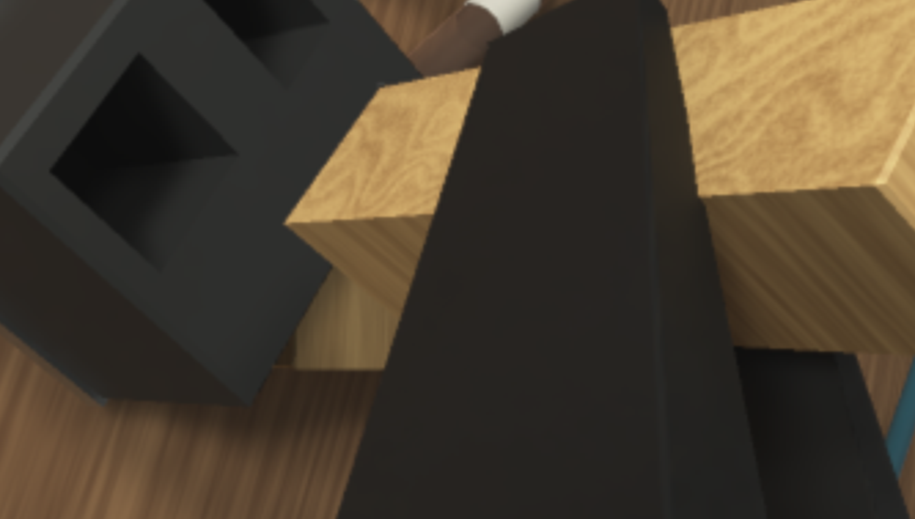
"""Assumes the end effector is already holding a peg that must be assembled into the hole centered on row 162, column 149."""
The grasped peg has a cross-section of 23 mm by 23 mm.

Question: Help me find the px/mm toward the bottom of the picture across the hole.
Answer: 6.7
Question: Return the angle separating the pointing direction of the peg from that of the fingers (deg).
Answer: 56 degrees
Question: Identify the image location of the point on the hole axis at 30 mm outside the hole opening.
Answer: (278,147)
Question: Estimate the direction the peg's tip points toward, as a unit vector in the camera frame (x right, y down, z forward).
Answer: [-0.59, 0.08, 0.80]
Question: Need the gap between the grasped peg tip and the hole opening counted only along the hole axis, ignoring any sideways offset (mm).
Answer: 42 mm
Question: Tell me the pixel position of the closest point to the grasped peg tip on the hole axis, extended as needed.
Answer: (339,140)
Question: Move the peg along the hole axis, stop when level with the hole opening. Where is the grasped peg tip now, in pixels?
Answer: (201,221)
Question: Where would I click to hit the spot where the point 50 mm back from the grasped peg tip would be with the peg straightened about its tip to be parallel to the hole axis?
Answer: (696,187)
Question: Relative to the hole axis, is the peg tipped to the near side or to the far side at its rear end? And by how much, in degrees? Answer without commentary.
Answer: Near side, 13 degrees
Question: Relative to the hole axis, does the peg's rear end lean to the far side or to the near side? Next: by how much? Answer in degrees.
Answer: Near side, 13 degrees
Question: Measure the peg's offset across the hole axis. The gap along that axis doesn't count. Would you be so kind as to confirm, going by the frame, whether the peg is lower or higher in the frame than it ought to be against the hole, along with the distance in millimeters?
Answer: Lower, 10 mm
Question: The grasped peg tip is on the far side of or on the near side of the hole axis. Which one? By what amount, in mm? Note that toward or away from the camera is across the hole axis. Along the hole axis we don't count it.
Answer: Far side, 8 mm
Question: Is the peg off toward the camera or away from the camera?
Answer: away from the camera
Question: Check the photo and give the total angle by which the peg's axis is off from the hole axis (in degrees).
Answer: 13 degrees
